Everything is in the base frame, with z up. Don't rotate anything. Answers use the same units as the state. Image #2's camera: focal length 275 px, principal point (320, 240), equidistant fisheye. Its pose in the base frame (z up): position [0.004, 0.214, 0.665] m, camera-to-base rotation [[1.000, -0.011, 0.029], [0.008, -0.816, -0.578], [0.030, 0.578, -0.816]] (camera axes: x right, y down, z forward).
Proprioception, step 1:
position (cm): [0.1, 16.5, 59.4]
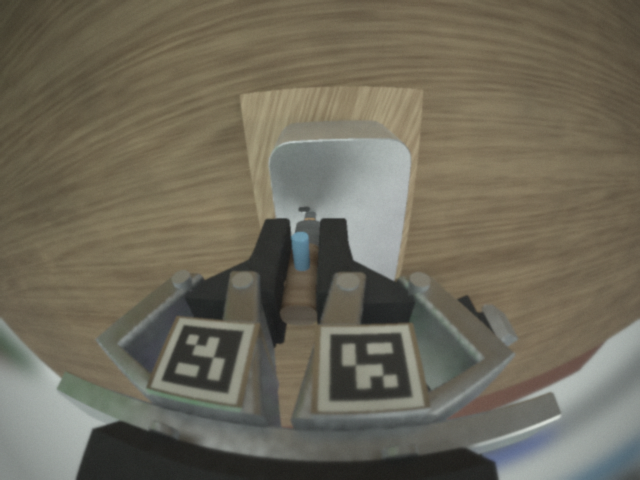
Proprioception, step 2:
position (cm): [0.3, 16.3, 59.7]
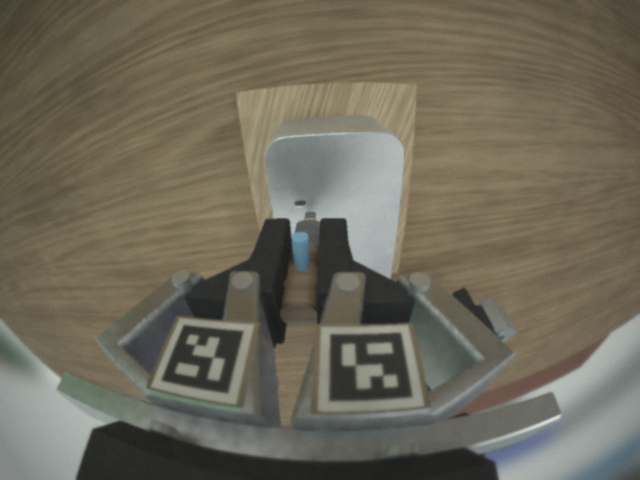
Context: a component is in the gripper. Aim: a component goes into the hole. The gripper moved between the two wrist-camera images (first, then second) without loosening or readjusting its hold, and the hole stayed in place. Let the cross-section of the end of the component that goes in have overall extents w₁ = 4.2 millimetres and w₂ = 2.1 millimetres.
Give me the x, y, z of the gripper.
[0.3, 16.3, 59.7]
